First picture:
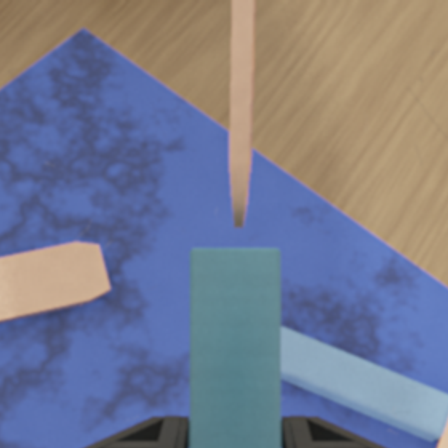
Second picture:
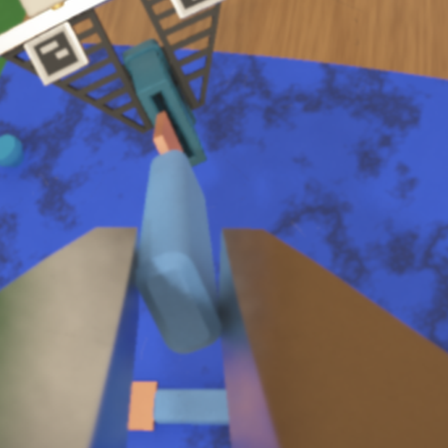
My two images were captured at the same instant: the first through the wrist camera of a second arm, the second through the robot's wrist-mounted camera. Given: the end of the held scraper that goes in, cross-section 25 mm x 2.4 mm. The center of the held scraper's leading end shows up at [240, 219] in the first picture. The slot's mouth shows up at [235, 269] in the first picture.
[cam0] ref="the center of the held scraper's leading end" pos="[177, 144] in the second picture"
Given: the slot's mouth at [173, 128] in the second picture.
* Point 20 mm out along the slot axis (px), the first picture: [235, 121]
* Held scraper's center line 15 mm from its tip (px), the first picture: [243, 104]
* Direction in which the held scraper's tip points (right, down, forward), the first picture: [-0.02, 0.95, 0.33]
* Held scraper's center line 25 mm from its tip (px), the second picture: [177, 163]
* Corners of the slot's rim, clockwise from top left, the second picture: [151, 97], [161, 92], [194, 157], [184, 161]
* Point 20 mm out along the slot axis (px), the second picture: [183, 158]
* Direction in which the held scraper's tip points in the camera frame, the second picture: [0.00, -0.40, 0.92]
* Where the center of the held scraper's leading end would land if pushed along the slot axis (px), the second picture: [174, 134]
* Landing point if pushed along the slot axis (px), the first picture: [240, 271]
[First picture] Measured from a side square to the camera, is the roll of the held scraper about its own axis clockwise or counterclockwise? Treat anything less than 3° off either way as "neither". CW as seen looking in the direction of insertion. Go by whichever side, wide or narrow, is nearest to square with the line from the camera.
neither
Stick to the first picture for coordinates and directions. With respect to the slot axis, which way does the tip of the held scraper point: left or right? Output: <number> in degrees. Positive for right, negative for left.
-1
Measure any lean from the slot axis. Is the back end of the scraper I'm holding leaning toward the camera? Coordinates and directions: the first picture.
Yes.
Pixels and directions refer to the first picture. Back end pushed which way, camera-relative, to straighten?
Away from the camera.
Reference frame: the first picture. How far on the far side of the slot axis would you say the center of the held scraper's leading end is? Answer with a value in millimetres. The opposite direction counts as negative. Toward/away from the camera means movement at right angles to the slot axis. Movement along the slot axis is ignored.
2
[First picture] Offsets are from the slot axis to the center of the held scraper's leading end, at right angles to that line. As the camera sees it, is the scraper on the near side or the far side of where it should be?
the far side
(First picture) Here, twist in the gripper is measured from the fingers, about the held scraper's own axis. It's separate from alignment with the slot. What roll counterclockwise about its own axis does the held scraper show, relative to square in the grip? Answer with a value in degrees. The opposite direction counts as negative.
24
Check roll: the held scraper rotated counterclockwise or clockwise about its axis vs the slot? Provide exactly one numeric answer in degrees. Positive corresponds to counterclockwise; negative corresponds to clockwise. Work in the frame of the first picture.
-2
